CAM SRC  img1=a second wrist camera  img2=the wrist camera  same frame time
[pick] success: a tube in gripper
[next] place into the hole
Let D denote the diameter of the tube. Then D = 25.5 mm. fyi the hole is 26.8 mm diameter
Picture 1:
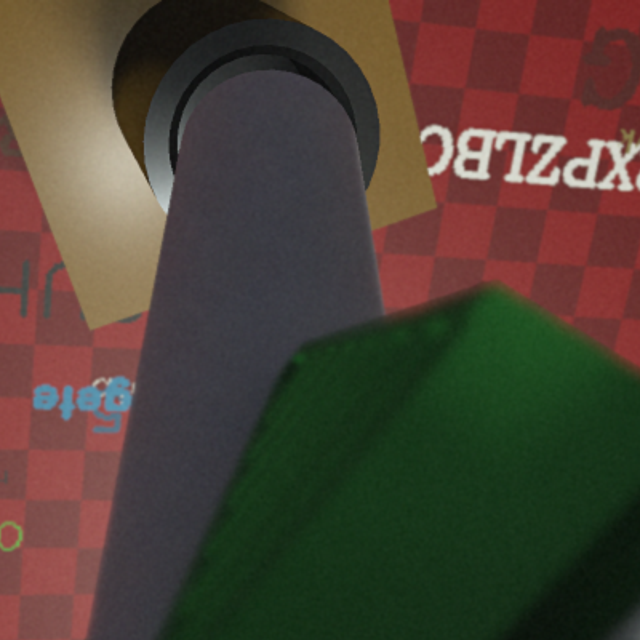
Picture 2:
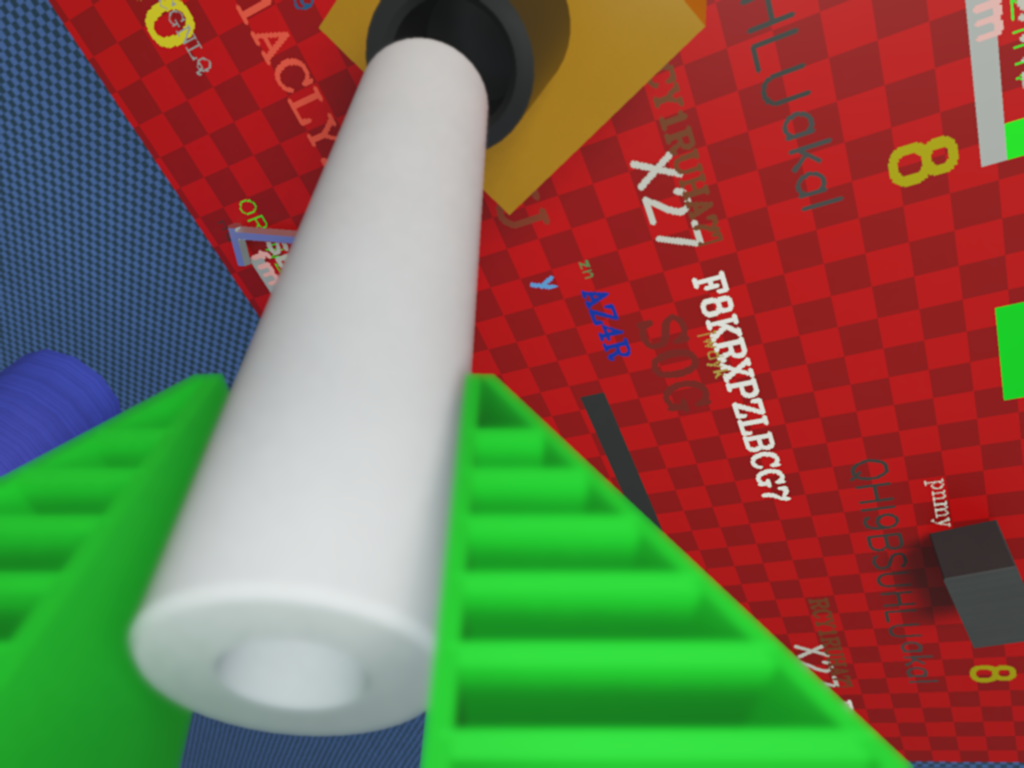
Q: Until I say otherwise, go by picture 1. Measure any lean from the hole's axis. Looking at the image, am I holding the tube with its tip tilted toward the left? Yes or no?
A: No
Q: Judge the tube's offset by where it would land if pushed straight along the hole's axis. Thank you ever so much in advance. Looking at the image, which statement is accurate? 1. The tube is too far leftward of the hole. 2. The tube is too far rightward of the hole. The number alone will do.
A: 1
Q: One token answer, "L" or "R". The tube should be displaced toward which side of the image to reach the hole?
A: R
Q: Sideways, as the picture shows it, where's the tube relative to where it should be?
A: Too far left
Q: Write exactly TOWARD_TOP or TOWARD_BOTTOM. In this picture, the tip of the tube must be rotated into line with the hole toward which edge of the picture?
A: TOWARD_BOTTOM
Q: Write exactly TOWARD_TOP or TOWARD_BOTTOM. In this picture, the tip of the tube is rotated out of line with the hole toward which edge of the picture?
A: TOWARD_TOP
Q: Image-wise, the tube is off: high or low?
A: High
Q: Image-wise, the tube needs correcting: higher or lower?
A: Lower
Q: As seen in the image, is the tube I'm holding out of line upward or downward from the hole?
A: upward
